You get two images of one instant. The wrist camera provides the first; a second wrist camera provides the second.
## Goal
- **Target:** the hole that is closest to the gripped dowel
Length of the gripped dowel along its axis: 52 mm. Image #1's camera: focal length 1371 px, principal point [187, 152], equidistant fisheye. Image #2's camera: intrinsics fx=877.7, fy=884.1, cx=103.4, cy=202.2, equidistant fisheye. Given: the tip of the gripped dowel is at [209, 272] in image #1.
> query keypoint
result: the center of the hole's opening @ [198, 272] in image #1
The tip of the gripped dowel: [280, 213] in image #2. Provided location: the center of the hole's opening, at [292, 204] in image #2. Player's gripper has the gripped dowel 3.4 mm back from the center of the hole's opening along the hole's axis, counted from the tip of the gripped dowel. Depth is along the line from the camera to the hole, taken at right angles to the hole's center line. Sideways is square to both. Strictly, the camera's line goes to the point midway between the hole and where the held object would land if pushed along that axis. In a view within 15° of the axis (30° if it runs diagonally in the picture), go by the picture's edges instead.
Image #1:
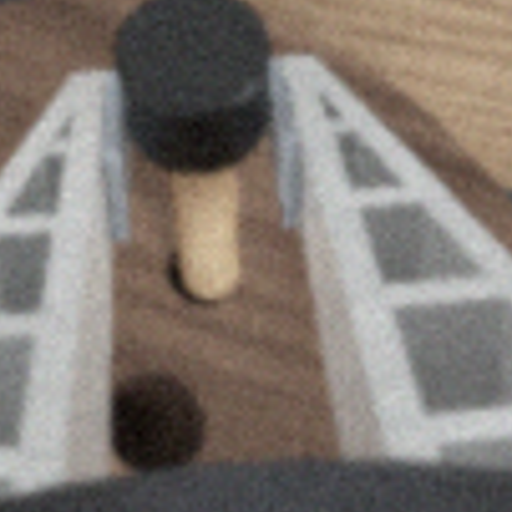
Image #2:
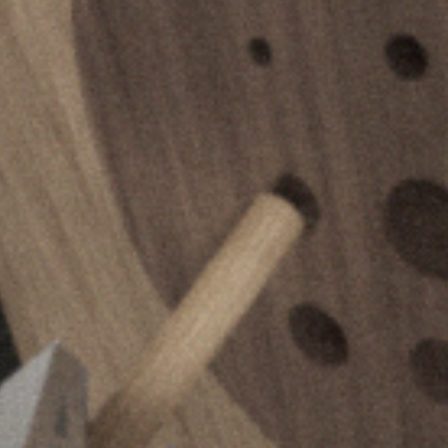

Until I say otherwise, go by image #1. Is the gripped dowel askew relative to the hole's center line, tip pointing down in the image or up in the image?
Down
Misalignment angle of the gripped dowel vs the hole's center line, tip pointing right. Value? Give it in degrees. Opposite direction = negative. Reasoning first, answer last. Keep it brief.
Tip at [209, 272]
50 mm back along its center line: [192, 59]
If it were straight, that would be at [375, 124]
The difference has a component of 169.6 px left
At about 9.9 px/mm, that's 169.6 / 9.9 = 17.1 mm
Its tail end leans asin(17.1 / 50) = 20° that way, so its tip points right
=> 20
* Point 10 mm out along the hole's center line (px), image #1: [223, 250]
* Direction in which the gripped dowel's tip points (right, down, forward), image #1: [0.05, 0.48, 0.87]
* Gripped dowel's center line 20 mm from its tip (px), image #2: [191, 336]
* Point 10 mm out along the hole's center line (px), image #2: [244, 240]
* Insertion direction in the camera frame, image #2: [0.73, -0.44, 0.52]
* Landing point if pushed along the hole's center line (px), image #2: [296, 201]
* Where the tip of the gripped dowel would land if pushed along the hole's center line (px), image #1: [201, 279]
